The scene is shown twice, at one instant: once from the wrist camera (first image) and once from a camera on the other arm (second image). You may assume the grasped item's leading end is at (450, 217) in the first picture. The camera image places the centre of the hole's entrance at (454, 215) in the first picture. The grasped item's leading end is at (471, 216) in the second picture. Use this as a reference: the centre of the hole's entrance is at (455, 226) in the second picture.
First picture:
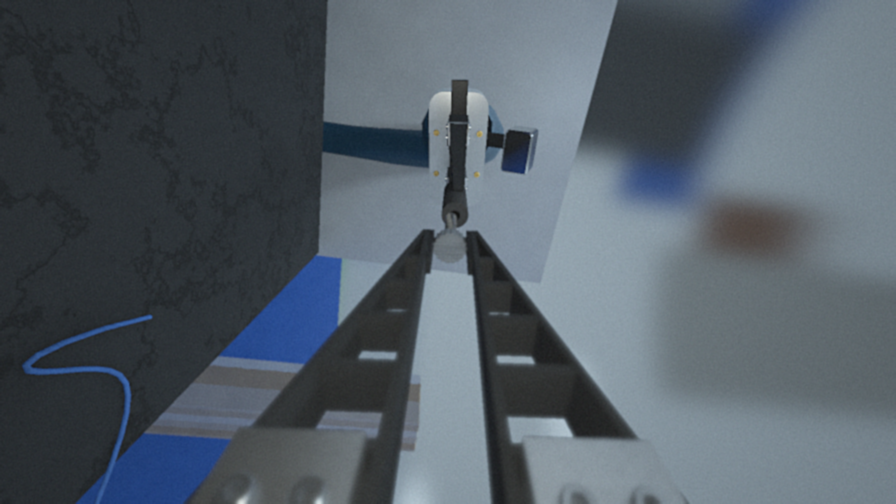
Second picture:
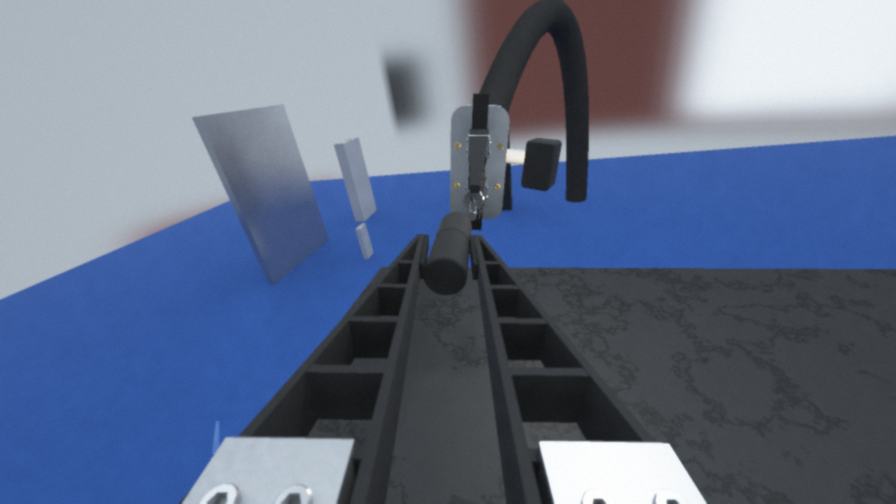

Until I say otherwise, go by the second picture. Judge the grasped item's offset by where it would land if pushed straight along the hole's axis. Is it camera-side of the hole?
No.
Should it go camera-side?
Yes.
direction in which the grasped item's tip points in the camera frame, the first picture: [0.02, -0.43, 0.90]
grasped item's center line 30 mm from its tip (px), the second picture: (473, 199)
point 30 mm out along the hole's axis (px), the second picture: (460, 205)
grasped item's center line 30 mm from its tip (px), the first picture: (449, 247)
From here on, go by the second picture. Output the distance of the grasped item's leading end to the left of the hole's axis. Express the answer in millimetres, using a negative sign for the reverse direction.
-6
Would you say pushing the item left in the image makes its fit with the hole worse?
No
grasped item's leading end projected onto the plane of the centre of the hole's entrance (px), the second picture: (470, 231)
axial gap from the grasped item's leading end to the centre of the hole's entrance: 20 mm
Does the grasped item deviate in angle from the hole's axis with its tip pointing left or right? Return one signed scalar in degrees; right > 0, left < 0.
0
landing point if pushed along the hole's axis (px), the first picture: (451, 203)
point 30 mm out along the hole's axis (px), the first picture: (454, 240)
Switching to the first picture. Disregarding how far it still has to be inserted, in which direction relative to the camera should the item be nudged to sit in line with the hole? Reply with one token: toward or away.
away
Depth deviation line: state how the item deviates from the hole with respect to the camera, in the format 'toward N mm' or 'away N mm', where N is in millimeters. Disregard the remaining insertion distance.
toward 6 mm
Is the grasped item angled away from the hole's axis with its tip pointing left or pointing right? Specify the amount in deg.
0 degrees
